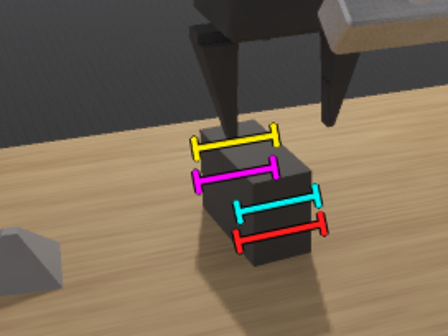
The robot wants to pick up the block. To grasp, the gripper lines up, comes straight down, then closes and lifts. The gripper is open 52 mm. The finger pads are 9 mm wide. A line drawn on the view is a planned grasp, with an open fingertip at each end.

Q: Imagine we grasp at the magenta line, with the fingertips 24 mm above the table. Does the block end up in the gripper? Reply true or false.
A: true
